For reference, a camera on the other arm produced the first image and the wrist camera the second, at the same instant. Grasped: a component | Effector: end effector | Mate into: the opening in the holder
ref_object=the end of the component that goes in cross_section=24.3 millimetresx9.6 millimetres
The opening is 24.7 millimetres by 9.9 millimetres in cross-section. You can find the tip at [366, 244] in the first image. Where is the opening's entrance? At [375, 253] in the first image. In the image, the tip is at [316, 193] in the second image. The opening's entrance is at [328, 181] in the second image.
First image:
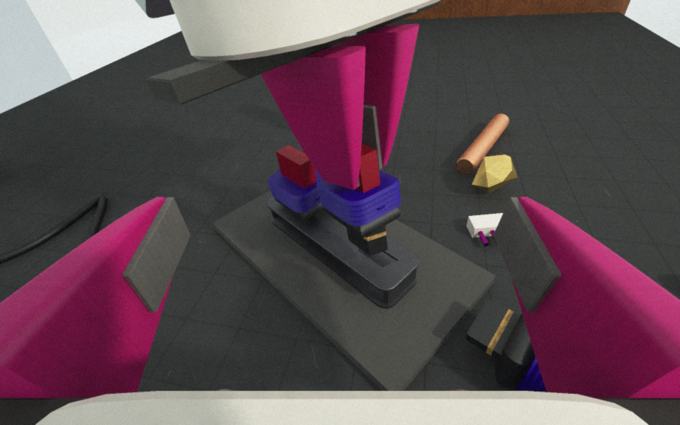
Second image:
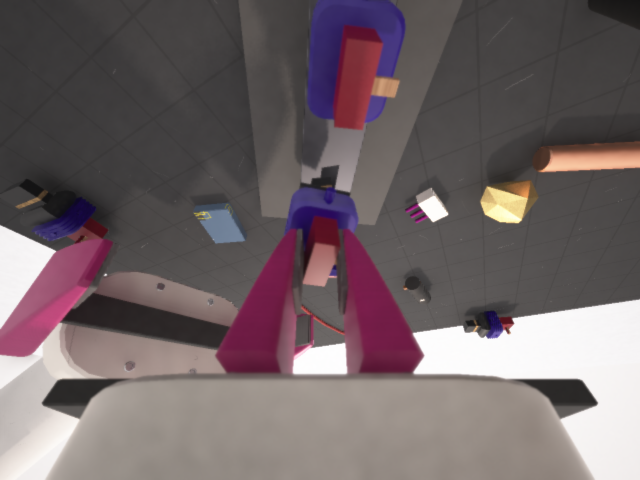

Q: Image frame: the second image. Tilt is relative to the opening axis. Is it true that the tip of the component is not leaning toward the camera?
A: Yes
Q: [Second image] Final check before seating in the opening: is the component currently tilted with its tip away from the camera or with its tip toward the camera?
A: It is tilted with its tip 9° away from the camera.
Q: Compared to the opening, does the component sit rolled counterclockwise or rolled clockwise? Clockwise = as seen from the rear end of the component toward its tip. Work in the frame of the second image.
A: Clockwise
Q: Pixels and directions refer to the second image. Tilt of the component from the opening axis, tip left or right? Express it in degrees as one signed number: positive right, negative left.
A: -3
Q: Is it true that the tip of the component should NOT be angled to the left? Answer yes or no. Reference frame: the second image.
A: yes
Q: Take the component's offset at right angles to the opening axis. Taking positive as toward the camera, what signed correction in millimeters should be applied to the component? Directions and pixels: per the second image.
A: -1 mm
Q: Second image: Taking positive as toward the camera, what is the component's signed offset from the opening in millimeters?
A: +1 mm
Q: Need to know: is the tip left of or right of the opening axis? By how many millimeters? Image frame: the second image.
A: Left, 7 mm
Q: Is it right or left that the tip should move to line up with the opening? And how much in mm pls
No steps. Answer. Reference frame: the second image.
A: Right, 7 mm
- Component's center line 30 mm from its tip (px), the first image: [358, 196]
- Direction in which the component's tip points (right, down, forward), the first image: [0.16, 0.83, 0.54]
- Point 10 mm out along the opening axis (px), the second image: [328, 192]
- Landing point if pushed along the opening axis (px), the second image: [317, 179]
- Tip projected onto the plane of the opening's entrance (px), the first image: [366, 260]
